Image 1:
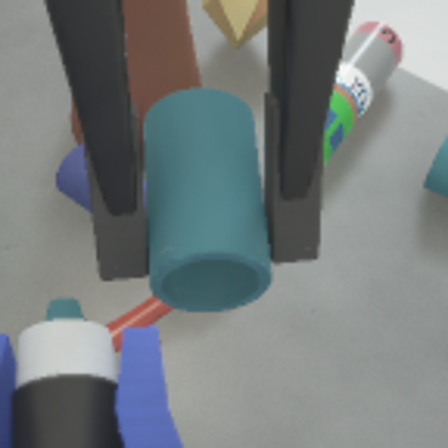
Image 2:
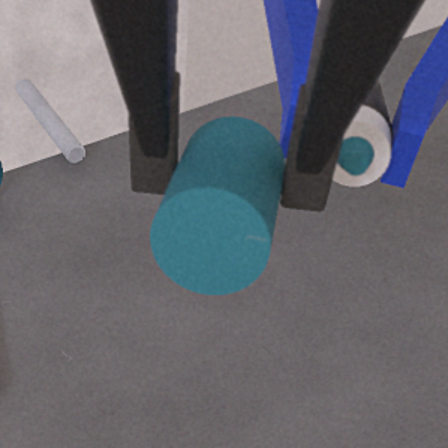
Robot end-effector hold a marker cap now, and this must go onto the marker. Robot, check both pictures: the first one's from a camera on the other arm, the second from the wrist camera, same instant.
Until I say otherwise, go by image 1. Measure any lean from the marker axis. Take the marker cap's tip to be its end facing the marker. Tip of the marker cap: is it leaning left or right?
Left.
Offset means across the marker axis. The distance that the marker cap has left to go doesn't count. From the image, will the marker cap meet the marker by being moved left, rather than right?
Yes
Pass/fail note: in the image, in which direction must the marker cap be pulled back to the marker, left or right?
Left
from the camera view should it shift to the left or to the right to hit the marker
to the left
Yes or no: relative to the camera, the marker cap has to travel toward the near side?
Yes
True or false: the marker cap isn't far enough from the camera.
False
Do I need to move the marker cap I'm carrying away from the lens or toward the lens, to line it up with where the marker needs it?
I need to move it toward the lens.
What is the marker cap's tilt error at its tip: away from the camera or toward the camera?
The tip is off by 3° toward the camera.
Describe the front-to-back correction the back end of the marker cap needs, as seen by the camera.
Leaning toward the camera
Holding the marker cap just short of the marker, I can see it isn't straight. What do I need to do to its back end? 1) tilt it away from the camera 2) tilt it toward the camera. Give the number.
2
